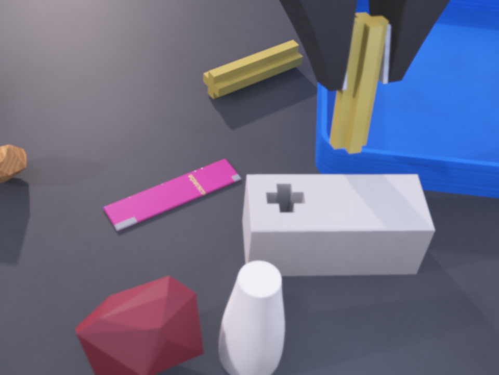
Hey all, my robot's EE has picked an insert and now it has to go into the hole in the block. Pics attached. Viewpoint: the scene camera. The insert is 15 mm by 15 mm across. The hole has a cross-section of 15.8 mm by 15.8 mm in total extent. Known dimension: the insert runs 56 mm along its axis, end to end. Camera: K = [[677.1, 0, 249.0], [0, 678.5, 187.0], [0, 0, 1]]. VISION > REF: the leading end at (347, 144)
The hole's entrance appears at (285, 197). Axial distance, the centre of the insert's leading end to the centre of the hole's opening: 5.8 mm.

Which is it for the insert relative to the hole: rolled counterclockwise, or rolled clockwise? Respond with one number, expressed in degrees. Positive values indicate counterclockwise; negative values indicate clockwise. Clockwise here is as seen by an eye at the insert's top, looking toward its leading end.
13
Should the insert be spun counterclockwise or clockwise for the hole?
Clockwise
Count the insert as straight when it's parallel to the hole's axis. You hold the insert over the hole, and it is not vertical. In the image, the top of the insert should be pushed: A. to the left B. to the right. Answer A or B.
B
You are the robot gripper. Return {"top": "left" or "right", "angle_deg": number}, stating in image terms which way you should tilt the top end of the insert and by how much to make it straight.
{"top": "right", "angle_deg": 3}
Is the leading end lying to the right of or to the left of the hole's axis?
right
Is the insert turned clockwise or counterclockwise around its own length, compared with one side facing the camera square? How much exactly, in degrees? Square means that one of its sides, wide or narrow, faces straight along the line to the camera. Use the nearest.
counterclockwise, 29°
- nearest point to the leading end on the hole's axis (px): (287, 188)
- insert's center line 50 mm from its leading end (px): (365, 34)
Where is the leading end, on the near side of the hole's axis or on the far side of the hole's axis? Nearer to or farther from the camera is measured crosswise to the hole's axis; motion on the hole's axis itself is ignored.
far side
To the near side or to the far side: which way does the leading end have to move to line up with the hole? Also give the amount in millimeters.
near side, 32 mm
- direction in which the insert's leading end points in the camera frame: [-0.06, 0.82, 0.57]
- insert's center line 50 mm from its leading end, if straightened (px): (370, 48)
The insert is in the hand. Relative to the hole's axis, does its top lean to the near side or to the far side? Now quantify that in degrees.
far side, 12°
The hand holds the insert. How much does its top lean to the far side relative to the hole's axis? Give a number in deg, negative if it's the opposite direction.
12
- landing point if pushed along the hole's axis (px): (345, 153)
